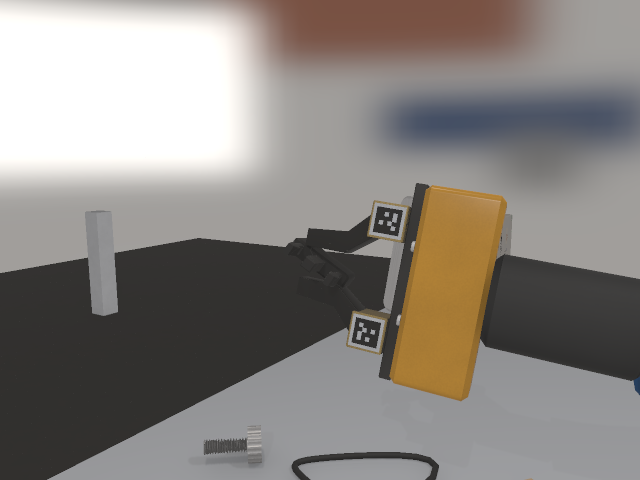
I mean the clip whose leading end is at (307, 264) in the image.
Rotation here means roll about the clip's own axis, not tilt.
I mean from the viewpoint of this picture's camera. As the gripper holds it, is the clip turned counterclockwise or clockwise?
clockwise
